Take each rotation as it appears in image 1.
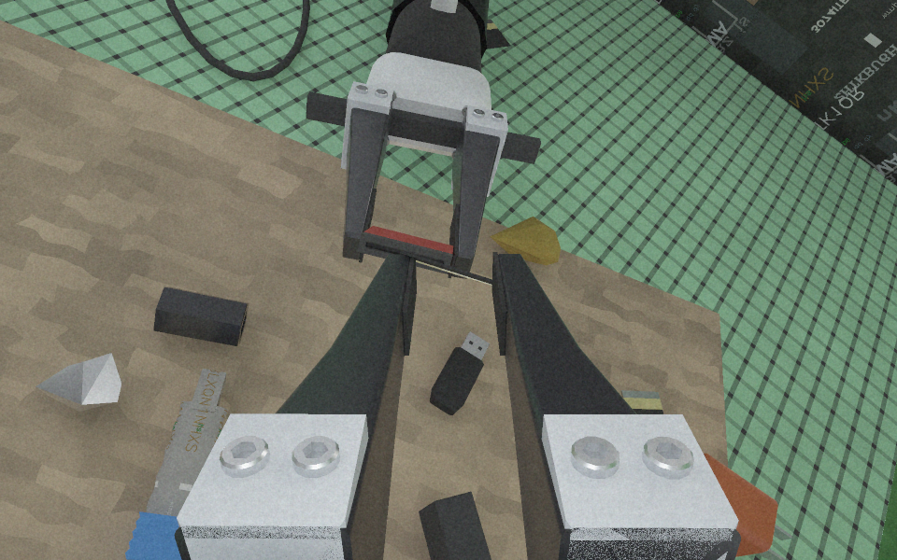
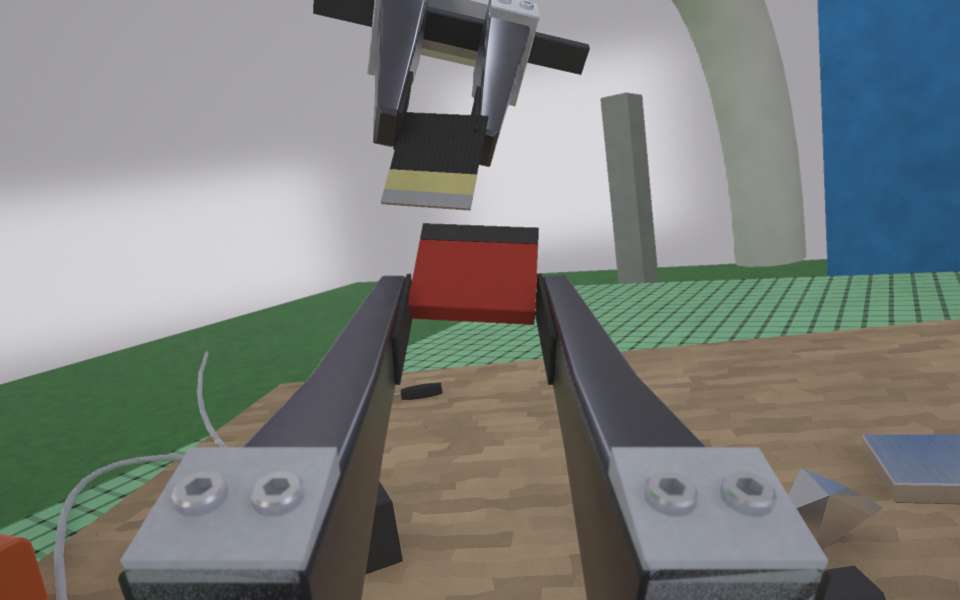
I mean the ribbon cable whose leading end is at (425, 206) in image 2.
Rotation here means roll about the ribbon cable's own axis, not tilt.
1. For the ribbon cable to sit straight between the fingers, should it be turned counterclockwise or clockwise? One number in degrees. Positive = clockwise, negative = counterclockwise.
-18
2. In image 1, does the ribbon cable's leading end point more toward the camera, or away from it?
away
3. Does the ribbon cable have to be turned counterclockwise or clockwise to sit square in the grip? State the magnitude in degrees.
18° counterclockwise
